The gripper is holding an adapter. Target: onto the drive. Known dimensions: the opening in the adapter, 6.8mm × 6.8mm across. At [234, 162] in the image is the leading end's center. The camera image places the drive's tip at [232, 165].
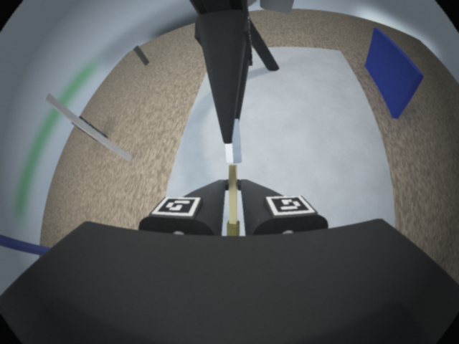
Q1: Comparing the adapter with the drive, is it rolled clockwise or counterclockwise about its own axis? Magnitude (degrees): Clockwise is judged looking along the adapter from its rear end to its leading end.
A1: Hard to tell from this view: somewhere between 5° clockwise and 26° counterclockwise. I'd look again from closer, or from another side.
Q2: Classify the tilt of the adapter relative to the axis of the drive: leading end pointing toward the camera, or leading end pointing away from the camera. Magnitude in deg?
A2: toward, 8°
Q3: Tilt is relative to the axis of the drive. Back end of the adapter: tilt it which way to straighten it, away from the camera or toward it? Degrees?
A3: Toward the camera, 8°
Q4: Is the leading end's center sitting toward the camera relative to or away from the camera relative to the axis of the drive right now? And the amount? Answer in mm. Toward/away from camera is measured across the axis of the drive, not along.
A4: Unclear from this view: probably between 8.0 mm toward and 9.0 mm away. A closer look or another angle would help.
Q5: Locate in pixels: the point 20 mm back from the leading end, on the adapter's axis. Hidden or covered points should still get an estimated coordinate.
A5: [232, 138]
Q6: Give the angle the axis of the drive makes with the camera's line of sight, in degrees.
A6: 79°
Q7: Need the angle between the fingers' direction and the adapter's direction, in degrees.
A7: 8°
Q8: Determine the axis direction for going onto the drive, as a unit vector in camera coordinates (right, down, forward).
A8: [0.01, 0.97, 0.24]
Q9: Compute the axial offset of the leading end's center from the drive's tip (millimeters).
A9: 2.0 mm
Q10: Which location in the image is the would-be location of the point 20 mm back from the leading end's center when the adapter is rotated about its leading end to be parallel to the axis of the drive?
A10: [234, 138]
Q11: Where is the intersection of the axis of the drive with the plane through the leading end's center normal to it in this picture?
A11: [232, 162]
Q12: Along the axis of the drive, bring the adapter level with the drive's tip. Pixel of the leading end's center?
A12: [234, 165]
